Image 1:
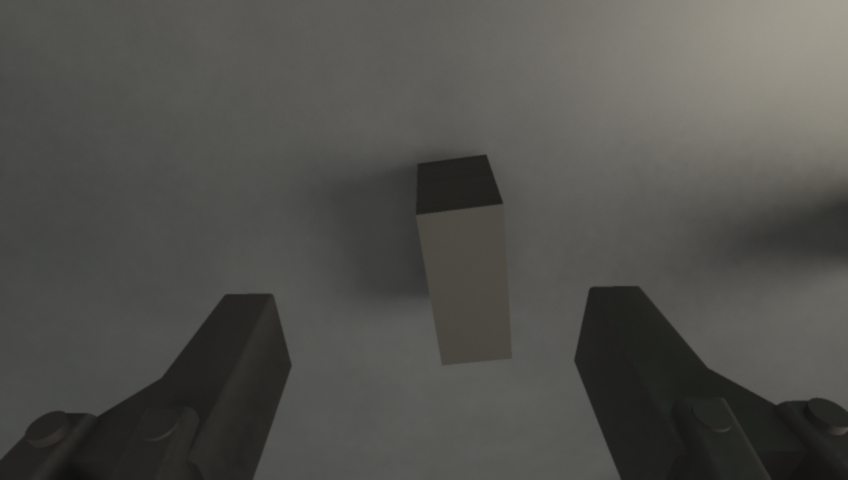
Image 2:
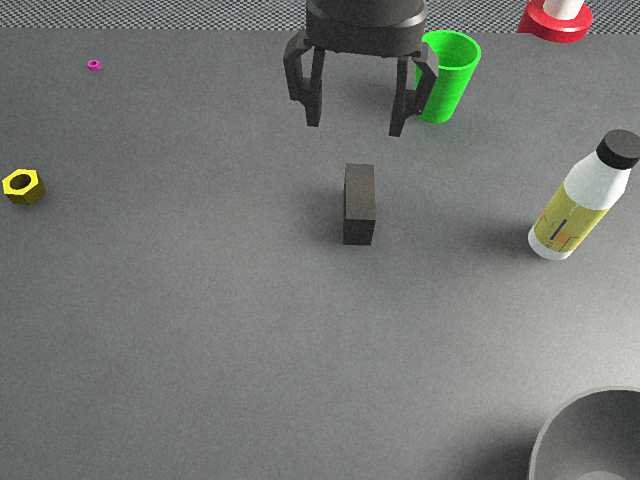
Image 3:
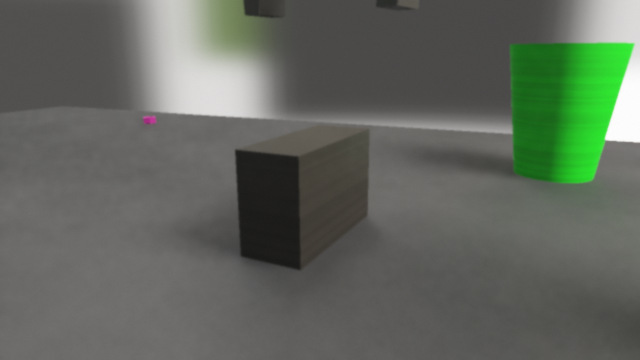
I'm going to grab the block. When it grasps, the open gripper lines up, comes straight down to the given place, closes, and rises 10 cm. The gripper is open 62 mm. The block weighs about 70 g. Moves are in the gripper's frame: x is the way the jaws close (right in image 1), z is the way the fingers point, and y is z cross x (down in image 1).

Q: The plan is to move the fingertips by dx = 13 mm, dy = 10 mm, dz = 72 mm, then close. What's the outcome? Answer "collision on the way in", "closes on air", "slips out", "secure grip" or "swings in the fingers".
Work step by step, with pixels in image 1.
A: Open fingertips: [379, 212] and [551, 208]
Their height above the table: 23 mm
Way in: clear.
The fingers overlap it by 20 mm from their tips.
Width at the pads: 28 mm
Once gripped, the pads press on it head-on.
Weight: about 70 g
Center of mass: [464, 259], 23 mm horizontally from the middle of where it's gripped
The pads can hold that.
Answer: secure grip
